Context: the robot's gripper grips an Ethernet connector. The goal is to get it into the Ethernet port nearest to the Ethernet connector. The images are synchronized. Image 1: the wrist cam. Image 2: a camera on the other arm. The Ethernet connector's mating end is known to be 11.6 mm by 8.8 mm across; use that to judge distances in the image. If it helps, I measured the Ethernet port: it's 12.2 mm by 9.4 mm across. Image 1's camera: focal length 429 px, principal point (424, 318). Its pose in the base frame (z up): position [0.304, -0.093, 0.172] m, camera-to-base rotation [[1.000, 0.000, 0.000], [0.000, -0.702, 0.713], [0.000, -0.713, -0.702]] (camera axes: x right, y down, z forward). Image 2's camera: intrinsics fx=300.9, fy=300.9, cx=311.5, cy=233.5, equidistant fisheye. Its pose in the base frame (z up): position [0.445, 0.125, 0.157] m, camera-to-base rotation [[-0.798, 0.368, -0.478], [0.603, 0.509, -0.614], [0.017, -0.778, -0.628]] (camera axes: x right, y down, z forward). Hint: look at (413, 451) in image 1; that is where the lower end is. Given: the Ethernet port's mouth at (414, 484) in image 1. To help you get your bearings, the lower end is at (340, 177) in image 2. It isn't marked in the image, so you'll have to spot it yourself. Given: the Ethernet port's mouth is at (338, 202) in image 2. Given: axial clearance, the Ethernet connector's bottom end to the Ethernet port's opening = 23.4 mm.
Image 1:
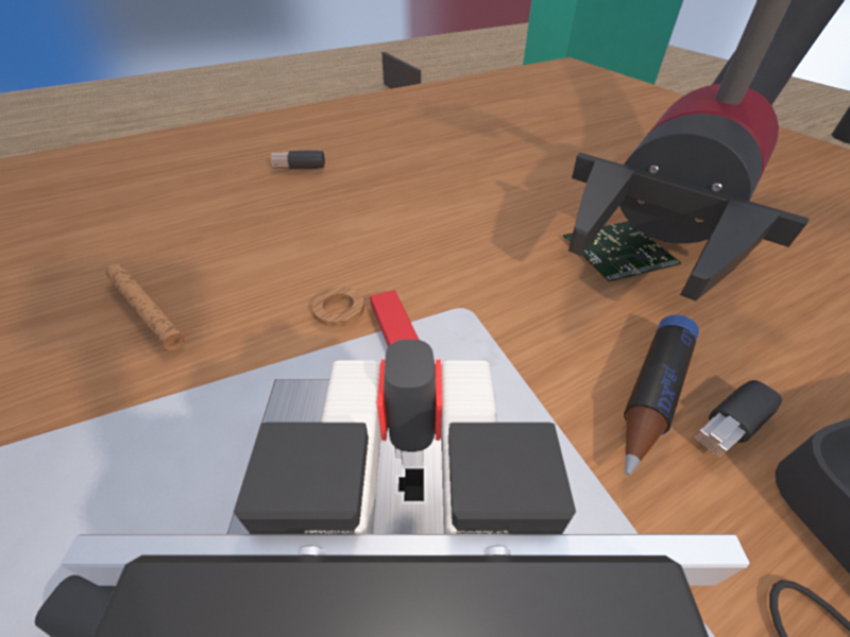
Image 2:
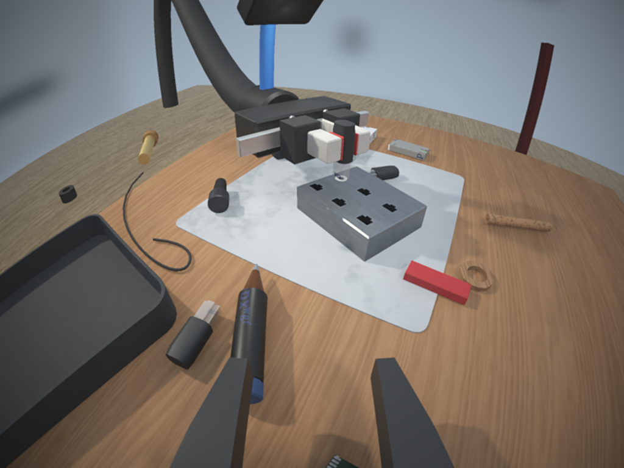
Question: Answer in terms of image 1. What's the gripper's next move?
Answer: It's lined up and straight, so guide it straight in.
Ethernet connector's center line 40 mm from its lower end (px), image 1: (409, 373)
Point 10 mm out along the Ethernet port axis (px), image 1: (413, 471)
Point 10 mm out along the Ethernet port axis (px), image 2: (339, 191)
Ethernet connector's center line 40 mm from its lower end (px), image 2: (344, 128)
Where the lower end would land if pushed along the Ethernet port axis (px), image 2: (338, 202)
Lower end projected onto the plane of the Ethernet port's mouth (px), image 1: (414, 484)
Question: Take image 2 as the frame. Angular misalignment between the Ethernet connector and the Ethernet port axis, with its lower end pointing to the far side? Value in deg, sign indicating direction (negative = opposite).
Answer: -0.3
